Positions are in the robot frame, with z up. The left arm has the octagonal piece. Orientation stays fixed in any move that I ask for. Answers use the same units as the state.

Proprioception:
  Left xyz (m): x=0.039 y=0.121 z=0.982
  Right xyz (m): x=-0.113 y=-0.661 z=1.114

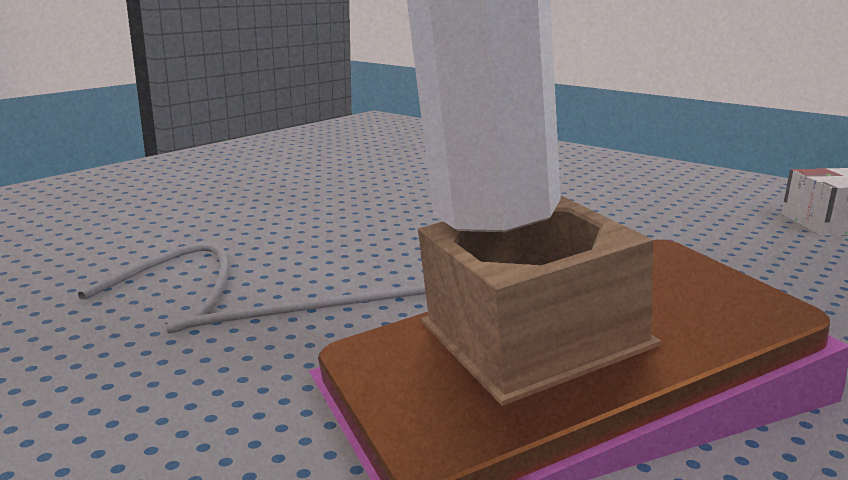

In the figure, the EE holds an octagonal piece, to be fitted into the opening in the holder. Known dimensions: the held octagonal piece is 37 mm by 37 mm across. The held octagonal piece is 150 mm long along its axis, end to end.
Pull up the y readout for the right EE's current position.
-0.661
